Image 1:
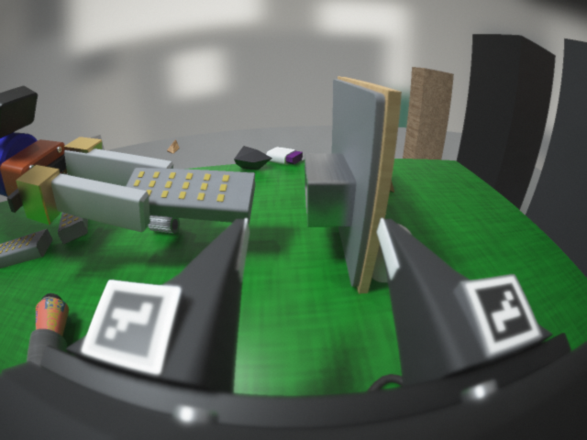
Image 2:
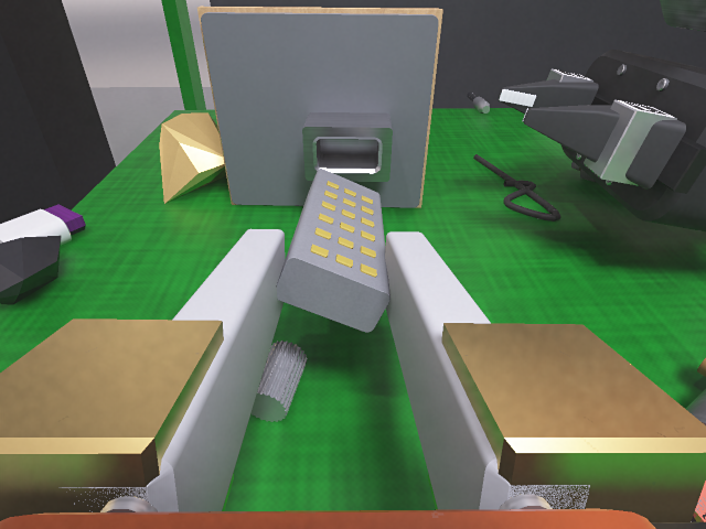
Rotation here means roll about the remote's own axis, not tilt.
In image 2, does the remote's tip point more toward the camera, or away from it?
away
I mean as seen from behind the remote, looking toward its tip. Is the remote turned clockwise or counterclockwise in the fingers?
clockwise
